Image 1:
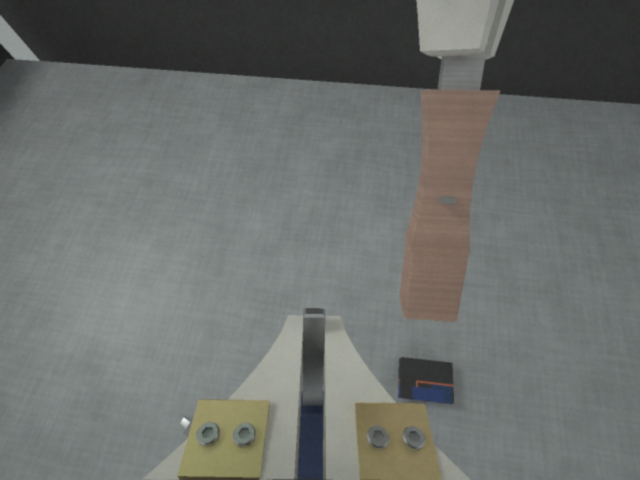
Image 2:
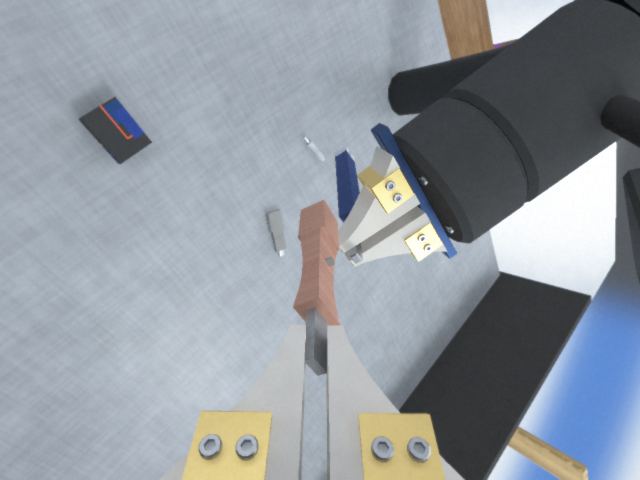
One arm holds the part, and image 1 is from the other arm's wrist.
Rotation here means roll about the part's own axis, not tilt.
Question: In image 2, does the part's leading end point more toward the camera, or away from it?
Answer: Away
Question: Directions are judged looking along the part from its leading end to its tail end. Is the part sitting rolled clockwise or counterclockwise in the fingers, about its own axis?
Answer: Clockwise
